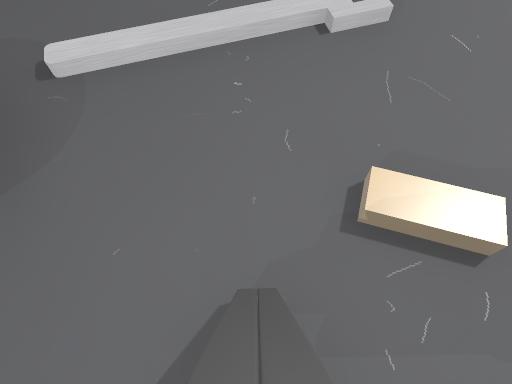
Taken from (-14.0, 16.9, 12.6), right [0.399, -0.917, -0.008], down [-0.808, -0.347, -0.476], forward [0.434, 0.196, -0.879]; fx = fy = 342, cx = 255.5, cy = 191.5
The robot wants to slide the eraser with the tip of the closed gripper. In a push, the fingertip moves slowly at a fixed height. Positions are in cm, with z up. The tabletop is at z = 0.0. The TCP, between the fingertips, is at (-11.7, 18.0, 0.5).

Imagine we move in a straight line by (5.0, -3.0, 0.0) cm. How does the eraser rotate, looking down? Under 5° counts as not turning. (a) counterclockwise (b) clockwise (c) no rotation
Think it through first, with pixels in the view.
The push goes from (257, 294) to (379, 206).
In the view, it goes mostly right.
The center of mass is at (429, 209).
The push's line passes above the center of mass.
Pushing right, above the center of mass, turns it clockwise.
Answer: b

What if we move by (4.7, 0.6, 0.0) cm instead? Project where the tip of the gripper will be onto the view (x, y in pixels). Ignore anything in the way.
(288, 180)
